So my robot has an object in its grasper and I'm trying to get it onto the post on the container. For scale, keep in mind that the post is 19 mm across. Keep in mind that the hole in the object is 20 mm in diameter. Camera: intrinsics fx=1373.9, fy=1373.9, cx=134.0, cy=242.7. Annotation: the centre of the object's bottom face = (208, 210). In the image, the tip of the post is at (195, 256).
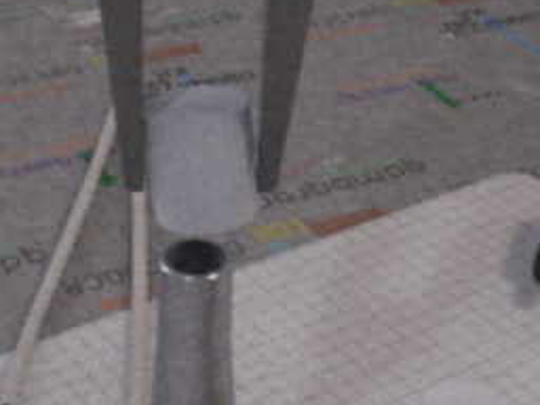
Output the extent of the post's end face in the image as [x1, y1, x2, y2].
[158, 236, 233, 278]
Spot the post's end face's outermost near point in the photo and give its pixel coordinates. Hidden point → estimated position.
(195, 278)
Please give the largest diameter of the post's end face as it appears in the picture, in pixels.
76
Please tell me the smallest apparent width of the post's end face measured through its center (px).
42
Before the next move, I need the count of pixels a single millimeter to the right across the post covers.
4.0
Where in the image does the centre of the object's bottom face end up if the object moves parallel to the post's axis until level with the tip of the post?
(207, 256)
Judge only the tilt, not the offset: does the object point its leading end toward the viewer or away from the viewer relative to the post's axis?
toward
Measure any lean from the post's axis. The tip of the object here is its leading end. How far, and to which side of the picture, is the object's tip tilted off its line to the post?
8.0° to the right
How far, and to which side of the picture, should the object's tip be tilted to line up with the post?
8.0° to the left
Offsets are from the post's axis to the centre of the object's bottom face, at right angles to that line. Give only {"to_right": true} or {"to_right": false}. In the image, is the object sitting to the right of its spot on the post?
{"to_right": true}
